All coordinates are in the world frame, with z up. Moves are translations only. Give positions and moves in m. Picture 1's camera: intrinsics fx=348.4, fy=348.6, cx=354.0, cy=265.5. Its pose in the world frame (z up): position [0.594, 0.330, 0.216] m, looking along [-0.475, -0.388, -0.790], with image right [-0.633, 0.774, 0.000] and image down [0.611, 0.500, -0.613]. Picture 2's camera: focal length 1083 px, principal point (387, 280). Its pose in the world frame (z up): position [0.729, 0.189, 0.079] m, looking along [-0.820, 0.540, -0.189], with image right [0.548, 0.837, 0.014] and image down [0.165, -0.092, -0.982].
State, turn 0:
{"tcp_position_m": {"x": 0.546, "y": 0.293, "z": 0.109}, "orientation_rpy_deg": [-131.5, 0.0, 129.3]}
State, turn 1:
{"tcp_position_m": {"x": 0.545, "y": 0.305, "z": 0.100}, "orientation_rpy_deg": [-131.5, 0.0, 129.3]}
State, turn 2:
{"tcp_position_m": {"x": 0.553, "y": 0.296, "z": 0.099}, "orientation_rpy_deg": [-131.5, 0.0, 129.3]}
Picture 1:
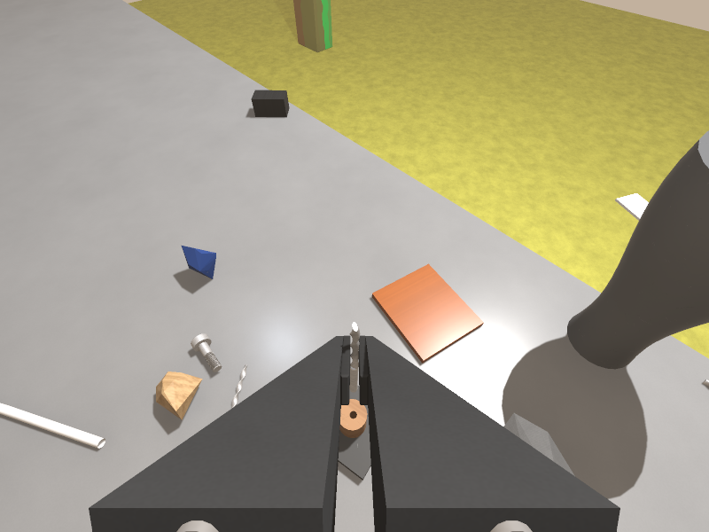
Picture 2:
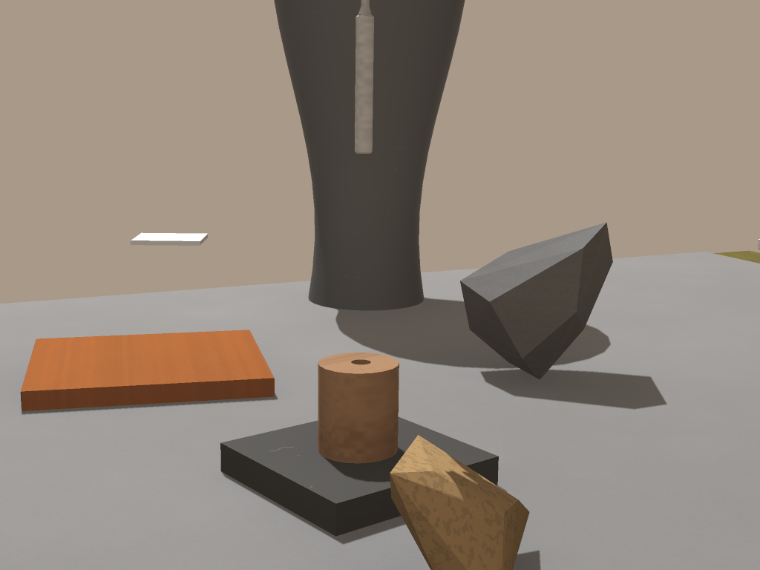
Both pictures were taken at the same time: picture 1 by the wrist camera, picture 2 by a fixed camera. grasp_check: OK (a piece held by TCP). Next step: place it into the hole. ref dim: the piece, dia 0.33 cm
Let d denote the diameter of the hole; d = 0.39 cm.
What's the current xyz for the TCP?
{"x": 0.553, "y": 0.296, "z": 0.099}
